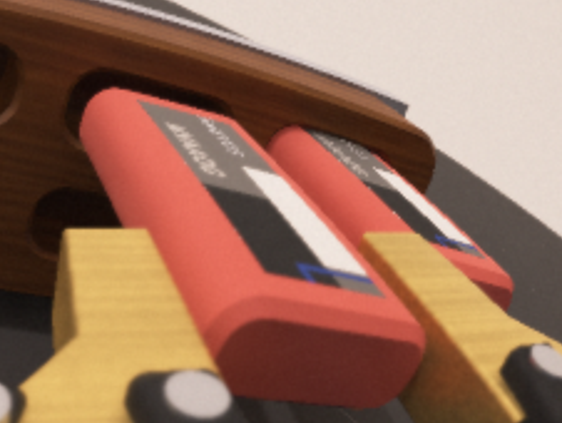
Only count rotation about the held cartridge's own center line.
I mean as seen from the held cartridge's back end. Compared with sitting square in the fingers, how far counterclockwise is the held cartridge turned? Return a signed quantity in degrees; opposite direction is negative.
-11
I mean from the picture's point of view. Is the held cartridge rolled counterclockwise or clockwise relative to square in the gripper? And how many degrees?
Clockwise, 11°
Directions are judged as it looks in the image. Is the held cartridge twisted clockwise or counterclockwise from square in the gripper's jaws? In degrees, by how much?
Clockwise, 11°
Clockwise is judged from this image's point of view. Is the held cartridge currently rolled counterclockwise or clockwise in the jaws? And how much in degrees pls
Clockwise, 11°
